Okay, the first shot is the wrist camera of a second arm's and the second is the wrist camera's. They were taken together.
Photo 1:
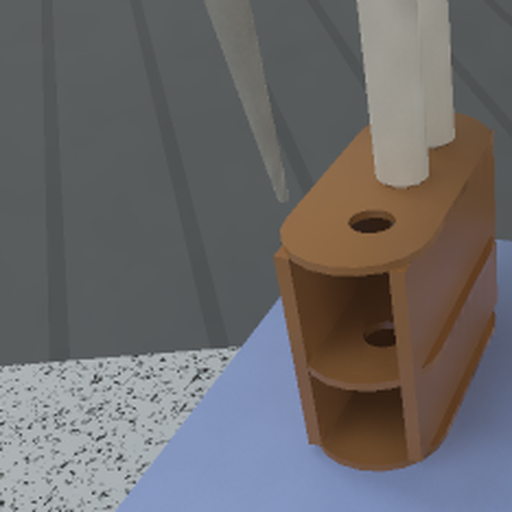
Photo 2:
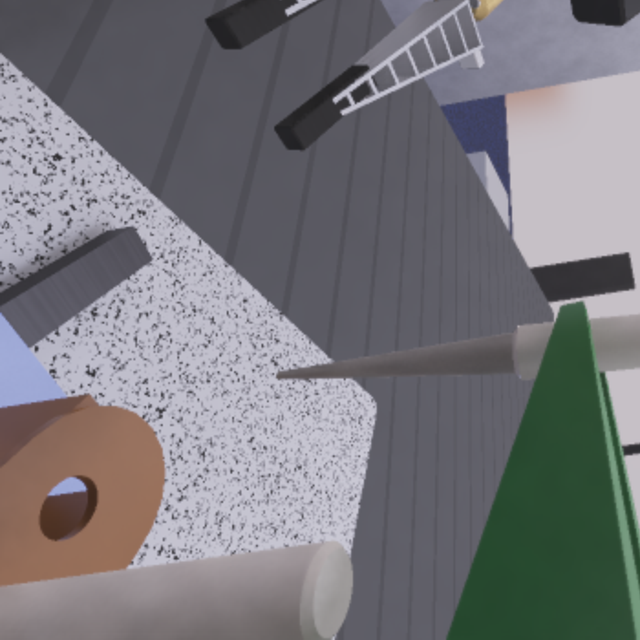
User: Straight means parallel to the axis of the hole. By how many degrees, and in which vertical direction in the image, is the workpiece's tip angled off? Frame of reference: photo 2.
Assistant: 3° up
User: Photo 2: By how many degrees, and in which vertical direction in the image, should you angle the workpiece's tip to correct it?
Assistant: 3° down
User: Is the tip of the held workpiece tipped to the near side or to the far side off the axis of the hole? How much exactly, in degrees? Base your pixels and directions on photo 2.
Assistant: 5° to the near side
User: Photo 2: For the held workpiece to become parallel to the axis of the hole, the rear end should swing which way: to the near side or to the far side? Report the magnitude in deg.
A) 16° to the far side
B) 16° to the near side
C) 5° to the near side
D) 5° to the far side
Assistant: C
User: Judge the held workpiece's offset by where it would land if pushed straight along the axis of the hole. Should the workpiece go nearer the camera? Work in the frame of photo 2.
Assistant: Yes
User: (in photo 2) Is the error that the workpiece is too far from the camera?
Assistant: Yes
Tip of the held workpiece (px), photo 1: (283, 199)
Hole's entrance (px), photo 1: (372, 221)
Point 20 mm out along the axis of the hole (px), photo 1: (361, 124)
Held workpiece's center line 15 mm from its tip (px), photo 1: (258, 112)
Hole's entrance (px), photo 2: (70, 507)
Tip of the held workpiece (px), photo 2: (278, 375)
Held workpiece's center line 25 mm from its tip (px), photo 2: (399, 364)
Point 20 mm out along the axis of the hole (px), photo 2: (189, 490)
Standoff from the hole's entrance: 19.1 mm
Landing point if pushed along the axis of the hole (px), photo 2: (190, 389)
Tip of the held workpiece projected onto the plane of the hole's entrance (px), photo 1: (300, 298)
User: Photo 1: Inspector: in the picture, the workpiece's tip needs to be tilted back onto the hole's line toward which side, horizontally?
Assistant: Left
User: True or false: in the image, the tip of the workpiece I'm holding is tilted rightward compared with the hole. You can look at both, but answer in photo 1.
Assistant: True
